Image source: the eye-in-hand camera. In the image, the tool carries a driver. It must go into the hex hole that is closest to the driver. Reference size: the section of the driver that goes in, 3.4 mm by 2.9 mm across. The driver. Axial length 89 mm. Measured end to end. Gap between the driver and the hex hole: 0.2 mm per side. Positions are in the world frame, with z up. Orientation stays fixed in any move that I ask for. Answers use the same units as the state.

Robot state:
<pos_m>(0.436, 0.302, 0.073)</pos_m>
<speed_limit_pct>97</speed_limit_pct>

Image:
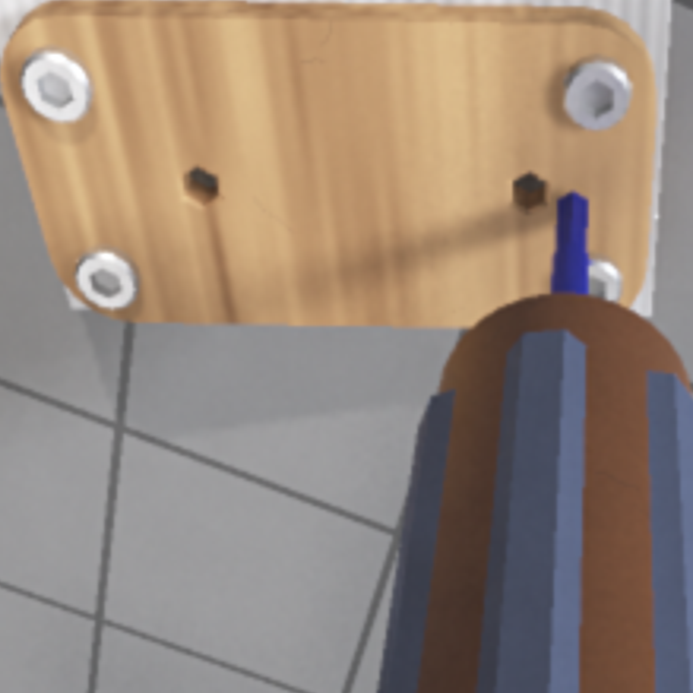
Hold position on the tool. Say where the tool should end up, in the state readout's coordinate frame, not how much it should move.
(0.436, 0.302, 0.073)
